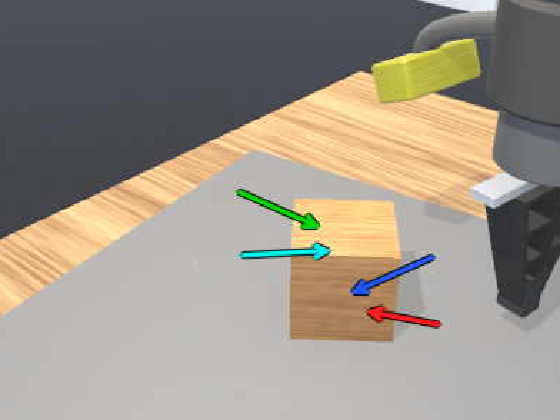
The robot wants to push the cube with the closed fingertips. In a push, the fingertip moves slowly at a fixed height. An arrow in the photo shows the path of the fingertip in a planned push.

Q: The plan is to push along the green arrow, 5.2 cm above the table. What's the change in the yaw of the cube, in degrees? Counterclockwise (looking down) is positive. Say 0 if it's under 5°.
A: -7
